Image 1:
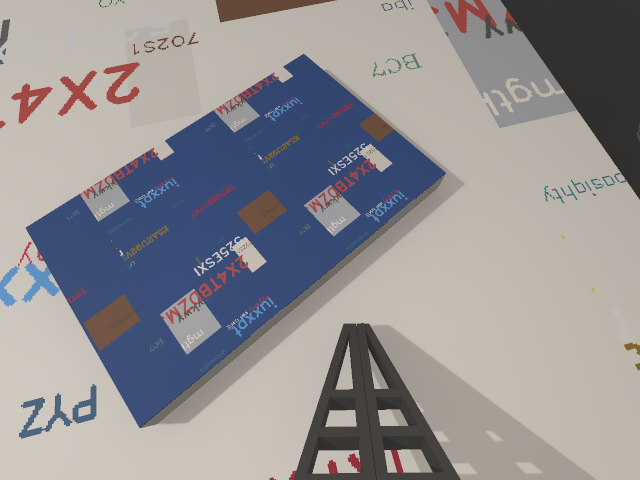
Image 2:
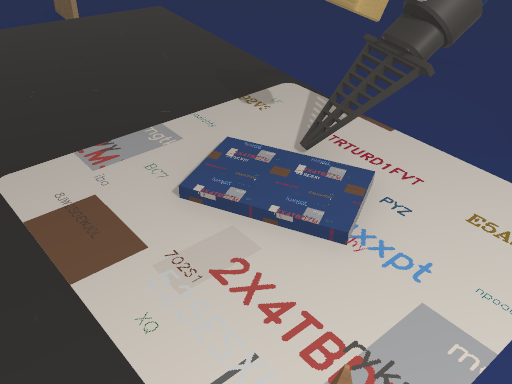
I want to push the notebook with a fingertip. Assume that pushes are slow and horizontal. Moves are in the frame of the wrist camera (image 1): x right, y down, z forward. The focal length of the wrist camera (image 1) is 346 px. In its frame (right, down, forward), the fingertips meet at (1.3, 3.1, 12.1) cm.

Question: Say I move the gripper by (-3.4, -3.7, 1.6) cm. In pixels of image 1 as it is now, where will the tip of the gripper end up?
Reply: (266, 224)

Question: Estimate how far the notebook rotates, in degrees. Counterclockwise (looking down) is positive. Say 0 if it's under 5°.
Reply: 0
